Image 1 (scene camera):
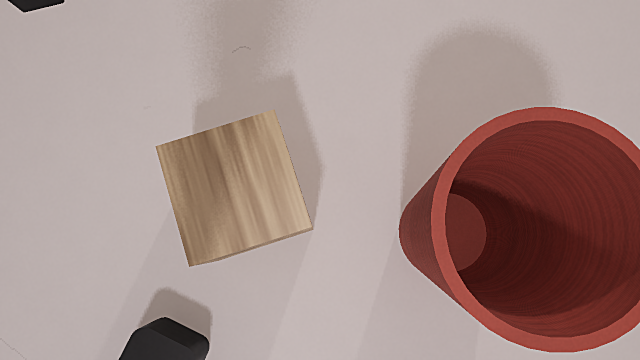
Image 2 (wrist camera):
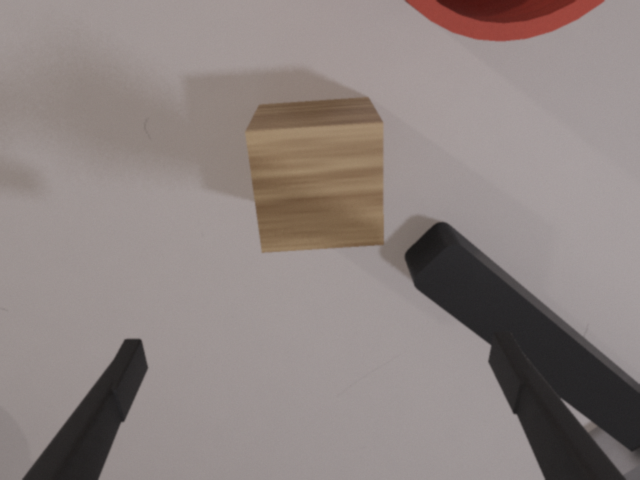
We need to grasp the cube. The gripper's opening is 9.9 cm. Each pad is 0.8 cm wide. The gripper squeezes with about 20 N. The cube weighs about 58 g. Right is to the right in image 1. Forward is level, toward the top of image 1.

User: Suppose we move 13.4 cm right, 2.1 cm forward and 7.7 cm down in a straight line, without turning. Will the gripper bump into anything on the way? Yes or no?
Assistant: Yes
